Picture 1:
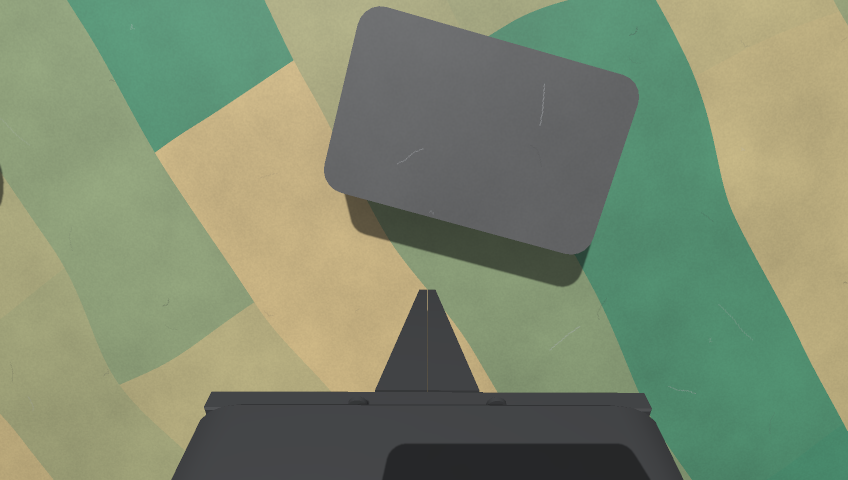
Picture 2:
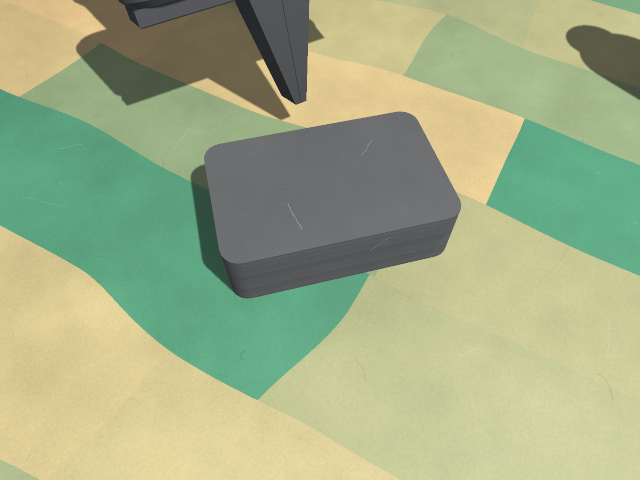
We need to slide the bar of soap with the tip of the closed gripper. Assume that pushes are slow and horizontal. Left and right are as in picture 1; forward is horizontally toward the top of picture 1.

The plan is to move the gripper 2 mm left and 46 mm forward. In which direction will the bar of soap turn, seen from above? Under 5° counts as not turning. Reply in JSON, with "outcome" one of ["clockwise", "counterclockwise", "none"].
{"outcome": "clockwise"}

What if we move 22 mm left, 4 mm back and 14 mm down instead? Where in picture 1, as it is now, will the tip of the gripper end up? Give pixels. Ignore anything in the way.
(368, 305)

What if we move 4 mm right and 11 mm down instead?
(437, 297)

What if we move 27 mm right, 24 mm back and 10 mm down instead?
(497, 360)

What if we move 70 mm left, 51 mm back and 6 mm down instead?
(243, 431)

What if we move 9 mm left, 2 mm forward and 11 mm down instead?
(402, 292)

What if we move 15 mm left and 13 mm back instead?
(384, 342)
